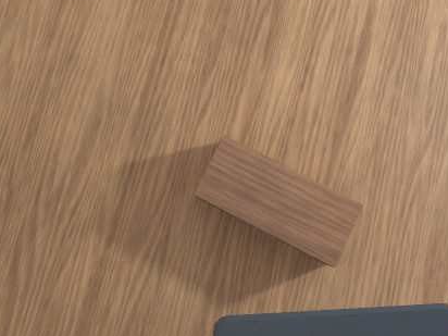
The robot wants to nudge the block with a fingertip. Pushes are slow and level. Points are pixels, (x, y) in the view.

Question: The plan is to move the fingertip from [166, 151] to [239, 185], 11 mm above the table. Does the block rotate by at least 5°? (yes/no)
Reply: no
